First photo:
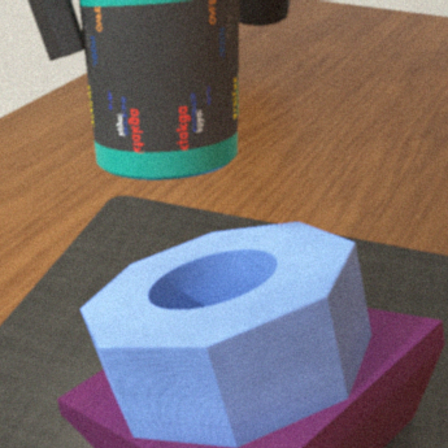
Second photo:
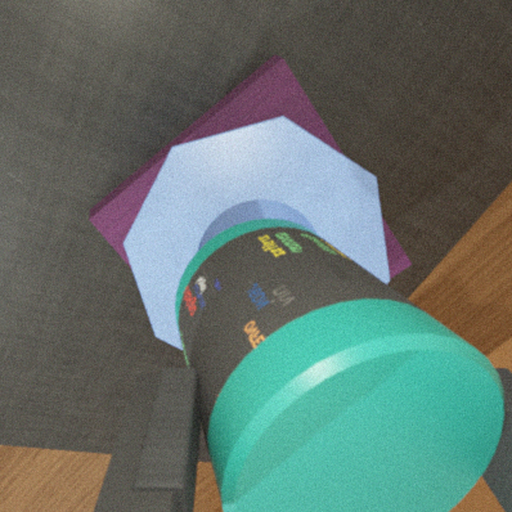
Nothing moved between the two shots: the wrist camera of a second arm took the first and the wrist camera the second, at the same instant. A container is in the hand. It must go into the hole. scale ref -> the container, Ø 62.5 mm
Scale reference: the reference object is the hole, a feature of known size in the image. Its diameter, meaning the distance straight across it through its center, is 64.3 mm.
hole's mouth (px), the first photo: (211, 277)
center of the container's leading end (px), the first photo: (166, 158)
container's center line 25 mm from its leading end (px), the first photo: (163, 100)
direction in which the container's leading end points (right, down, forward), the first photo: [0.07, 0.86, 0.51]
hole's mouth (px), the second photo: (259, 264)
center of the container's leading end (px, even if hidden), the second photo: (259, 300)
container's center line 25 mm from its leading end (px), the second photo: (282, 335)
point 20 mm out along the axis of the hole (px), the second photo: (262, 275)
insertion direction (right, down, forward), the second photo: [0.00, -0.34, 0.94]
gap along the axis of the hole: 59.9 mm
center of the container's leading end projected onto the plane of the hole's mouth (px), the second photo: (251, 260)
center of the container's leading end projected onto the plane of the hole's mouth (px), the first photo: (201, 278)
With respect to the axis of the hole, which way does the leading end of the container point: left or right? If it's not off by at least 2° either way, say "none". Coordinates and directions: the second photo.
left
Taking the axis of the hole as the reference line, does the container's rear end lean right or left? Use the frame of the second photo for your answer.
right
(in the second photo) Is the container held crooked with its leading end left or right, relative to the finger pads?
left
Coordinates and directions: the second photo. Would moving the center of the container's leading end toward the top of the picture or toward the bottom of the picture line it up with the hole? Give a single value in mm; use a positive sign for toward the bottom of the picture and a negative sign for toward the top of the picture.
1.9
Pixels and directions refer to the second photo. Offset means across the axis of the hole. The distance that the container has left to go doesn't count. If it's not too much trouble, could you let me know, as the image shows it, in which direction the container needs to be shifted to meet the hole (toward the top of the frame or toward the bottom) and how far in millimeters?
Toward the bottom of the frame, 1.9 mm
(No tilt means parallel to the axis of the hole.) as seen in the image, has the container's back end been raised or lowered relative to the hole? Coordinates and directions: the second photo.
it's been lowered.
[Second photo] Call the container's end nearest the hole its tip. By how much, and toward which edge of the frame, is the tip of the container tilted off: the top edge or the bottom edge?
7° toward the top edge
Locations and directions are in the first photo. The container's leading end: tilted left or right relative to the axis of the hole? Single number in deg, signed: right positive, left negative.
-13
